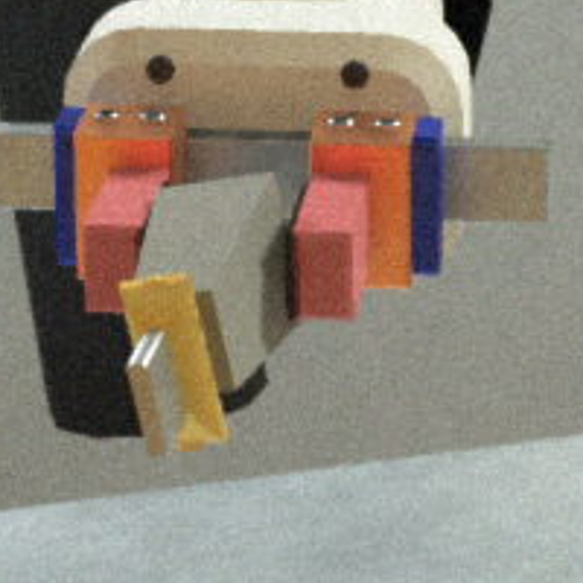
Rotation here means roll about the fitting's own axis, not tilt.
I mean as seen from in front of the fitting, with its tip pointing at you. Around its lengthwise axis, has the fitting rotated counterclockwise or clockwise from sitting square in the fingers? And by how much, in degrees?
12 deg counterclockwise

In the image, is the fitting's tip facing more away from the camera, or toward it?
Toward
